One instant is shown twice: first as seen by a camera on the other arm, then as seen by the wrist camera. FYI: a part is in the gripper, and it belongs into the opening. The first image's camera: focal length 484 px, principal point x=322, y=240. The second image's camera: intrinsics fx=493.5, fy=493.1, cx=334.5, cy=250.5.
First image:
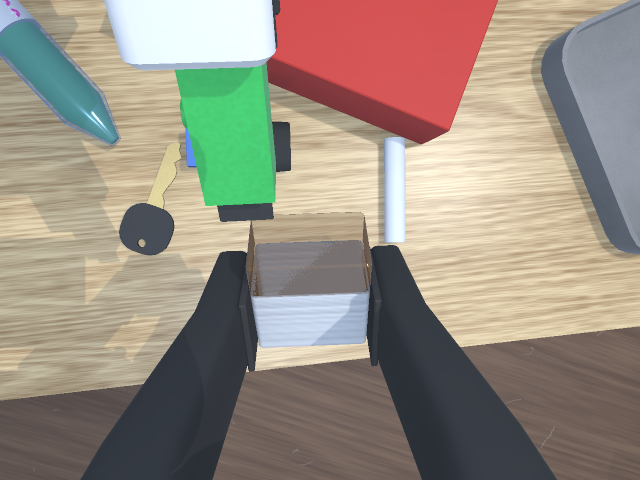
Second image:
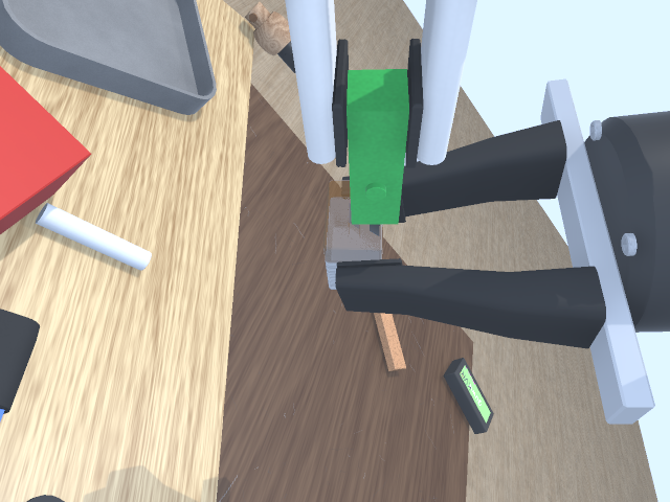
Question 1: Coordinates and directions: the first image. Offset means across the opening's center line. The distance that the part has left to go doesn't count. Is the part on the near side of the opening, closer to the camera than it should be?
Yes

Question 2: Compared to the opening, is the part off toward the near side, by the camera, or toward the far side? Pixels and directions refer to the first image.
Toward the near side, 4.5 mm.

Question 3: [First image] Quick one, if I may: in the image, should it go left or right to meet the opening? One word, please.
right
